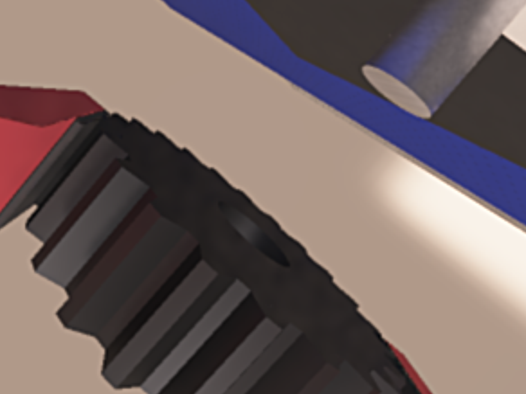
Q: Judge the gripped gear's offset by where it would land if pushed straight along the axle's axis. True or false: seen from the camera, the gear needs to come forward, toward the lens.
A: False

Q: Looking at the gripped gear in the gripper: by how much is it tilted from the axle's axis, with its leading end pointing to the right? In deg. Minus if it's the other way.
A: 2

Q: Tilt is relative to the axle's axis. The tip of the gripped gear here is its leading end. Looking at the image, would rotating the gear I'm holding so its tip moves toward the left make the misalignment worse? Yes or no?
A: No

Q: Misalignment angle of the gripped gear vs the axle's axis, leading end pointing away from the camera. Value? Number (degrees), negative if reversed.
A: -2

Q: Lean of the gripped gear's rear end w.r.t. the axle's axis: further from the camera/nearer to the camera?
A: Further
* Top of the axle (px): [395, 92]
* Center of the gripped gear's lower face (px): [254, 233]
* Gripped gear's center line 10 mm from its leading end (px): [211, 281]
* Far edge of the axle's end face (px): [388, 99]
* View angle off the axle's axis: 76 degrees
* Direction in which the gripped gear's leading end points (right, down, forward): [0.65, -0.75, -0.11]
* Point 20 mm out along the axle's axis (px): [310, 192]
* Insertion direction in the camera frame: [0.63, -0.77, -0.08]
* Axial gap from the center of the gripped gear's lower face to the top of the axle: 30 mm
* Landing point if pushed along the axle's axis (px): [386, 76]
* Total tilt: 2 degrees
